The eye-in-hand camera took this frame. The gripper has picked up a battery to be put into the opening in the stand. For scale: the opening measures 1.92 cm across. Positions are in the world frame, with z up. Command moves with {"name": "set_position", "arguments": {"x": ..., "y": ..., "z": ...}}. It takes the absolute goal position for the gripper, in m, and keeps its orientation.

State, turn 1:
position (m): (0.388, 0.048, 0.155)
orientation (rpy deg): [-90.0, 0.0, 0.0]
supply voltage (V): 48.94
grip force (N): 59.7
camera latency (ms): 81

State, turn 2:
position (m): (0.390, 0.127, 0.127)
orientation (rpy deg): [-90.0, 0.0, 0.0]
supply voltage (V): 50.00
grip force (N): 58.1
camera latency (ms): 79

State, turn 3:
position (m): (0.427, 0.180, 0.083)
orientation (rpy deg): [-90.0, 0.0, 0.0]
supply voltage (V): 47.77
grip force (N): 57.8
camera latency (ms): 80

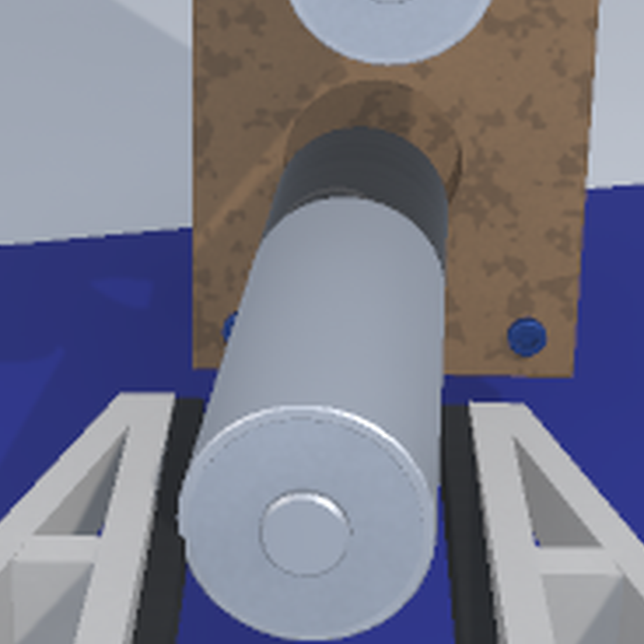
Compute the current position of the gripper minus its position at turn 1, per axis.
(0.039, 0.132, -0.072)

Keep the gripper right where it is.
{"name": "set_position", "arguments": {"x": 0.427, "y": 0.180, "z": 0.083}}

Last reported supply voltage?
47.77 V
